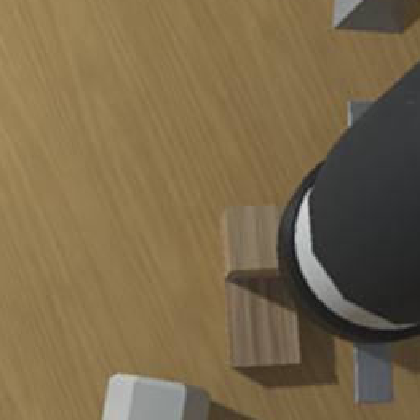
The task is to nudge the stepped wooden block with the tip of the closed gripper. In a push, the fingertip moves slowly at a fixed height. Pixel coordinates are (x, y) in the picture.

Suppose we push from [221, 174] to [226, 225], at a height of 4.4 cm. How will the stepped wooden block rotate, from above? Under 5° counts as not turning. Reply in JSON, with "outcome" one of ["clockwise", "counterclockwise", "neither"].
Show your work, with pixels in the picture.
In the picture, it goes mostly down.
The center of mass is at [260, 263]. Projected to the push's height, it's at [263, 259].
The push's line passes left of the center of mass.
Pushing down, left of the center of mass, turns it counterclockwise.
Answer: {"outcome": "counterclockwise"}
